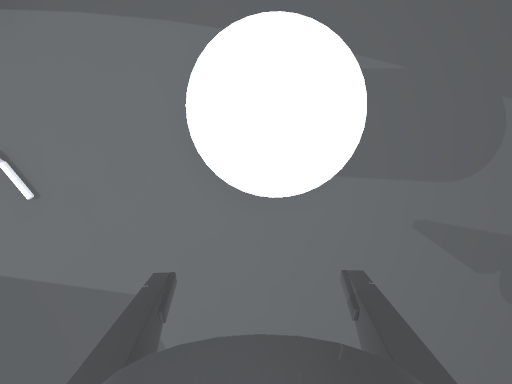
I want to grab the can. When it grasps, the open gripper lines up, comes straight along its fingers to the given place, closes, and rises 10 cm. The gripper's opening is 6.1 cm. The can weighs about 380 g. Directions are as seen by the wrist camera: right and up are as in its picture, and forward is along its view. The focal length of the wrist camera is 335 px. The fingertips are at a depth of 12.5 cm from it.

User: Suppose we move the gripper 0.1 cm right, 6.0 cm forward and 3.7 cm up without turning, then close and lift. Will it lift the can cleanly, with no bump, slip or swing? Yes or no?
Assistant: No

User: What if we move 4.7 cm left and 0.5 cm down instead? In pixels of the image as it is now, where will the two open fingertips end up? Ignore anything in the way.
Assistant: (50, 291) and (213, 289)

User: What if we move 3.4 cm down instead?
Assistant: (176, 367) and (340, 365)

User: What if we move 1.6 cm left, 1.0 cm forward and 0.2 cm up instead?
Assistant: (143, 266) and (294, 264)

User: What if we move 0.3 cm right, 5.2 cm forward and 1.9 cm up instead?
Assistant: (204, 215) and (319, 214)

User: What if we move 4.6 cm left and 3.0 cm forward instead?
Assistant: (91, 260) and (223, 258)

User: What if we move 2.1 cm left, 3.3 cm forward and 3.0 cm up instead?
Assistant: (148, 195) and (278, 193)
